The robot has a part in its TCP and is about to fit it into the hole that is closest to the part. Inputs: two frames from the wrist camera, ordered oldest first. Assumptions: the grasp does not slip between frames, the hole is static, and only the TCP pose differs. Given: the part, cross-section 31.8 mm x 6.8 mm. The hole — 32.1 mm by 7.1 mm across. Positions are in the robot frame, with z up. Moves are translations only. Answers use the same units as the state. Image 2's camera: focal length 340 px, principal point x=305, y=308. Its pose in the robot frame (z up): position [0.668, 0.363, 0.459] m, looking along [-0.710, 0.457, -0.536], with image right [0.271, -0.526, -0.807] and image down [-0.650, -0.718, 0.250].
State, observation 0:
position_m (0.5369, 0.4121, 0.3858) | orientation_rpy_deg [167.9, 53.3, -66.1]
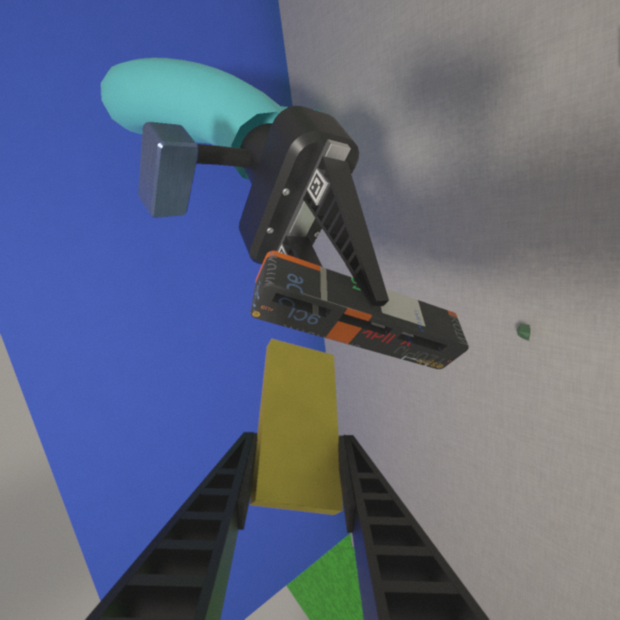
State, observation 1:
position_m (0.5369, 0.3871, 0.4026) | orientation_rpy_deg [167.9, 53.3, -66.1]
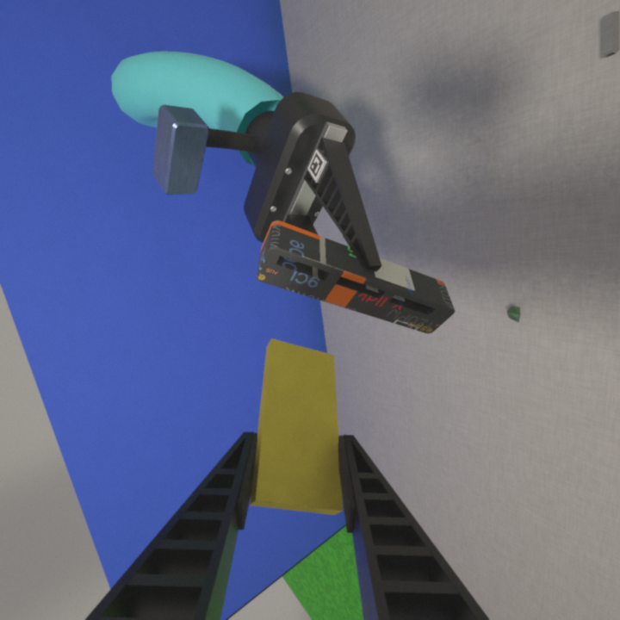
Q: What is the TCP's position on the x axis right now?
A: 0.5369 m

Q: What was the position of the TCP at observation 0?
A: (0.5369, 0.4121, 0.3858)
